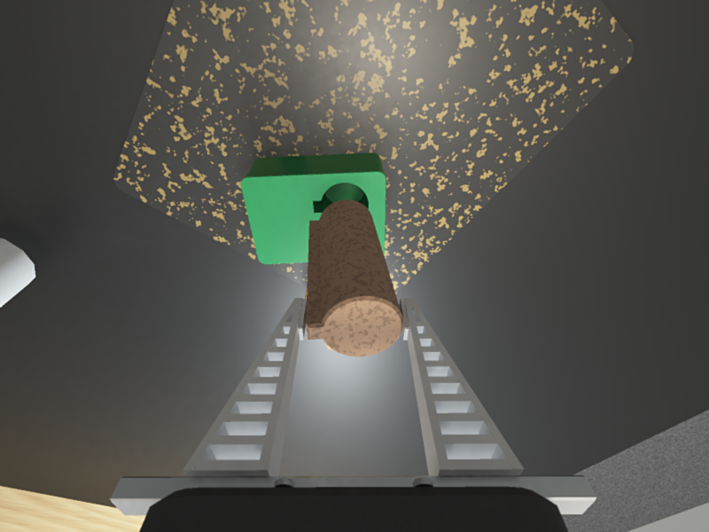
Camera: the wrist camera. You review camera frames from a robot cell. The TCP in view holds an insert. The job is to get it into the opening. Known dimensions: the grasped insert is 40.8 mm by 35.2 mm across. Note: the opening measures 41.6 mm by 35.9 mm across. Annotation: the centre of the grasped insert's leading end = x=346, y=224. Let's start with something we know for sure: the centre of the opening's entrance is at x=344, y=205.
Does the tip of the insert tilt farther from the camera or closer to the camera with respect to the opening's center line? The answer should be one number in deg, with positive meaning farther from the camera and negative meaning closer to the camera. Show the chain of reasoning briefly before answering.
If it were straight, the insert would be seen about 28° from end-on
It's seen about 28° from end-on
Its rear end leans 28 - 28 = 0°
Answer: 0
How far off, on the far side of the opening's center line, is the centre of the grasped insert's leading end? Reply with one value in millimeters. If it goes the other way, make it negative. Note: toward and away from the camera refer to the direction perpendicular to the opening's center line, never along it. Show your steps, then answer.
Tip at x=346, y=224, opening at x=344, y=205
Gap along the axis ≈ 39.2 mm
Pushed straight in, it lands at x=345, y=199
Its miss has a component of 6.3 px closer to the camera
Scale that way ≈ 1.25 px/mm
Offset = 6.3 / 1.25 = 5.0 mm
Answer: -5.0
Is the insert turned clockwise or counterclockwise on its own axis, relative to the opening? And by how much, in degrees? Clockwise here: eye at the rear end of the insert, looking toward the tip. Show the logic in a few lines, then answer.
Across its tip, its midline runs from x=316, y=225 to x=375, y=223
Matched to the opening, that would run from x=316, y=226 to x=375, y=222
So it's rolled about 2° clockwise
Answer: clockwise, 2 degrees
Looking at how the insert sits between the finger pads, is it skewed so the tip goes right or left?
left
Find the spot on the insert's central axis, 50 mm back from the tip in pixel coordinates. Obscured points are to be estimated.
x=353, y=269
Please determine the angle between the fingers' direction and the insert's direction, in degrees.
5 degrees
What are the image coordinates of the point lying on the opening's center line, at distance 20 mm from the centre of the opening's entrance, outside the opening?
x=344, y=217
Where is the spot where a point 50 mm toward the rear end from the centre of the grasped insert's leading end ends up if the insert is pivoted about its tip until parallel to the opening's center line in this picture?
x=346, y=269
